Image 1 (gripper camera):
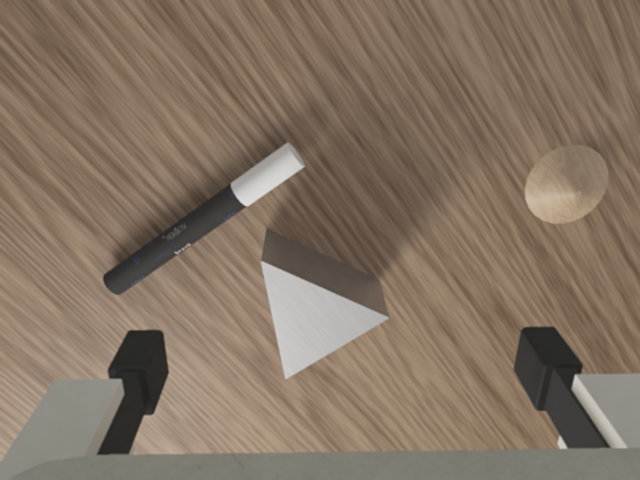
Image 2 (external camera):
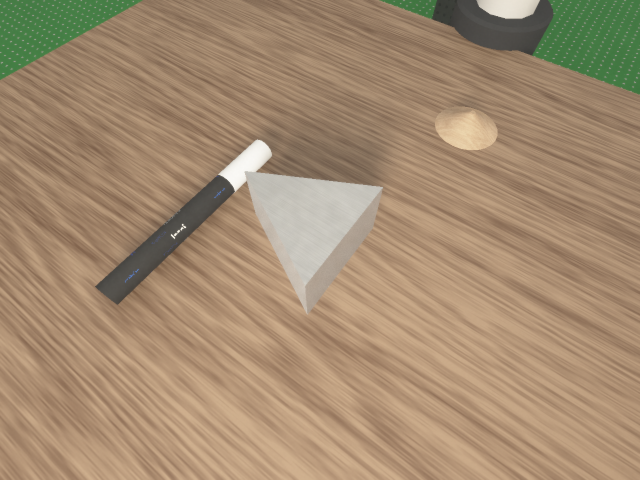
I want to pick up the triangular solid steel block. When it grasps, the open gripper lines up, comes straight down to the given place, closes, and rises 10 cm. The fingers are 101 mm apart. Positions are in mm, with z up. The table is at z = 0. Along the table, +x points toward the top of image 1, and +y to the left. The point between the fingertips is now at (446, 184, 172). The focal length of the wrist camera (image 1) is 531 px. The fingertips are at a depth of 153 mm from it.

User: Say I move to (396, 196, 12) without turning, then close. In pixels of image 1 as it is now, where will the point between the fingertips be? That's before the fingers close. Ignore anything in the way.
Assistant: (303, 256)

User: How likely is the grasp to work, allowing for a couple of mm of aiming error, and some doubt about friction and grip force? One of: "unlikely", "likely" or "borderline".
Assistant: unlikely

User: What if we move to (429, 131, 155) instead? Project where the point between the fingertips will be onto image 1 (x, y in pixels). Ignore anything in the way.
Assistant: (496, 359)

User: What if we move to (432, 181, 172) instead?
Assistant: (350, 389)
